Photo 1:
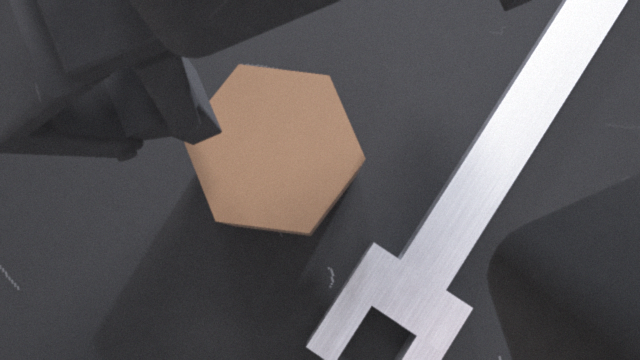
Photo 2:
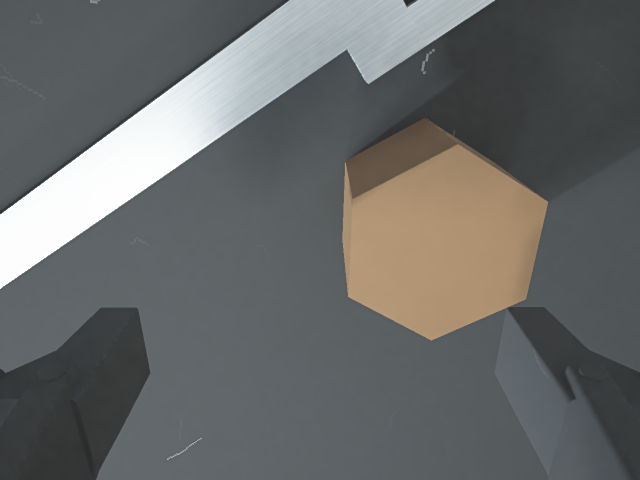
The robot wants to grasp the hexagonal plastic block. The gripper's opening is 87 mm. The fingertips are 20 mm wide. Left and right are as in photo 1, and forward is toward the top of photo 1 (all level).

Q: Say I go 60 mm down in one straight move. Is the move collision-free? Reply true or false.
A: false
